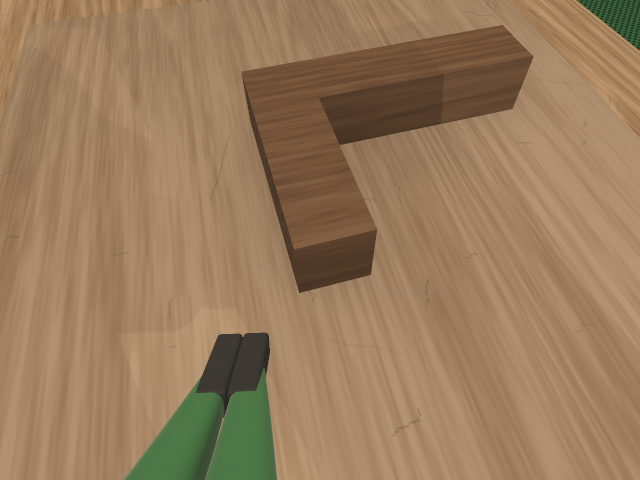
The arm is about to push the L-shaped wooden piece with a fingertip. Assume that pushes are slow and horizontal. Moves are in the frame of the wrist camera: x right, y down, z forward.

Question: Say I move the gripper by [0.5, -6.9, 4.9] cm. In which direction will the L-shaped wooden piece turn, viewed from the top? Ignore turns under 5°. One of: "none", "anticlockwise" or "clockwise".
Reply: none
